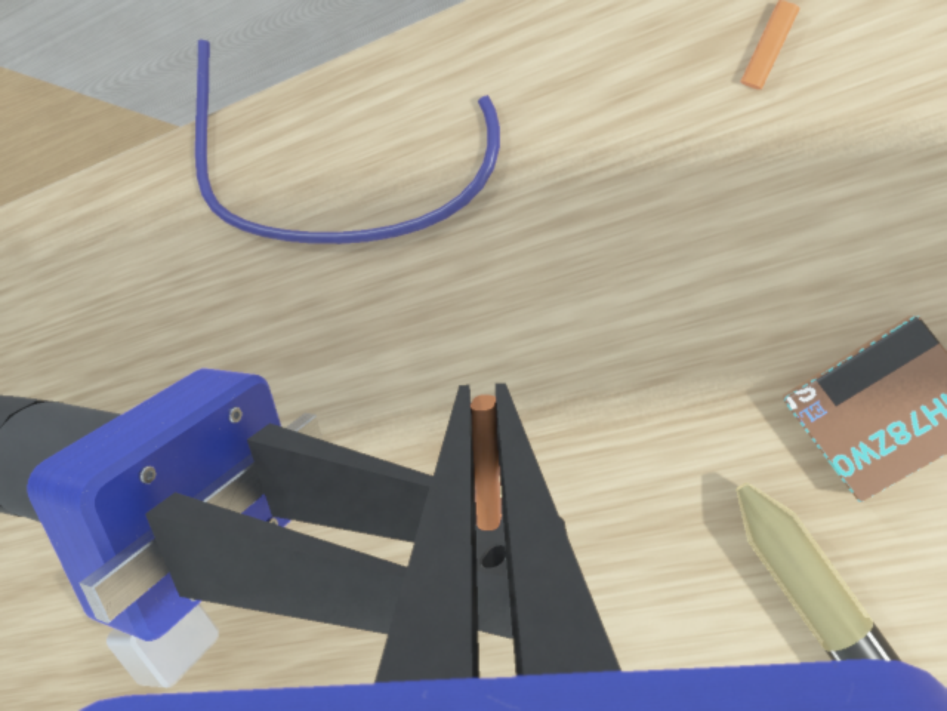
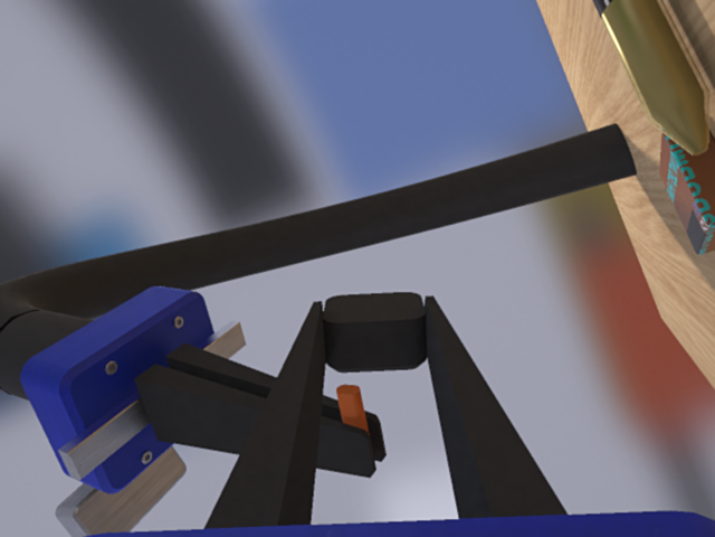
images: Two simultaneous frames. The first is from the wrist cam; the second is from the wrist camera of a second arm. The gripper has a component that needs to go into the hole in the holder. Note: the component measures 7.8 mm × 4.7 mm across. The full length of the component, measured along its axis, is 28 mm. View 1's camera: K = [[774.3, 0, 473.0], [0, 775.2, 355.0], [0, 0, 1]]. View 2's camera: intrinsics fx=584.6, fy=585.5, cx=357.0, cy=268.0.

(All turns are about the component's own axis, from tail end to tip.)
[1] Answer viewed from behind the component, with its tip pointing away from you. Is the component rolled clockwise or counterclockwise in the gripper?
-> clockwise
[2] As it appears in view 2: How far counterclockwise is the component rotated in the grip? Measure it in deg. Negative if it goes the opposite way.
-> +11
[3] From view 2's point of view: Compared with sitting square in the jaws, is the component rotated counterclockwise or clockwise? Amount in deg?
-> counterclockwise, 11°
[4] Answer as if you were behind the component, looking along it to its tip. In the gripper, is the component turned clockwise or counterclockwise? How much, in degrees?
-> clockwise, 11°
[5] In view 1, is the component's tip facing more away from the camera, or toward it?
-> away
